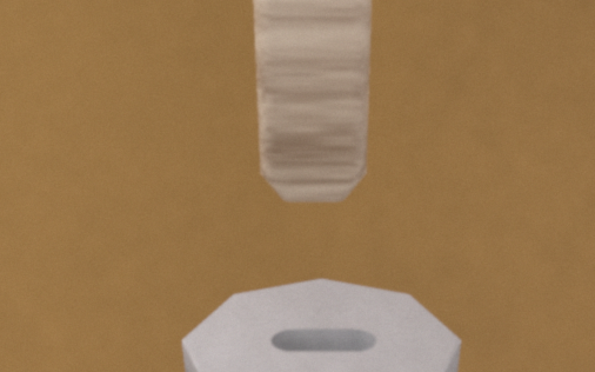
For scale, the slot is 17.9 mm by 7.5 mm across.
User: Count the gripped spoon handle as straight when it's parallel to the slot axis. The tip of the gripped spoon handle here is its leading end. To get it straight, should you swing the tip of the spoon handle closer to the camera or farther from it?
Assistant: farther

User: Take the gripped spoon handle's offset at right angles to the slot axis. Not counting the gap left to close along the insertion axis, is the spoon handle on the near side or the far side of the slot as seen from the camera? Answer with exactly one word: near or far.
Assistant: near

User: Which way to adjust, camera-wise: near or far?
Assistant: Far.

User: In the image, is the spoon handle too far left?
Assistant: Yes
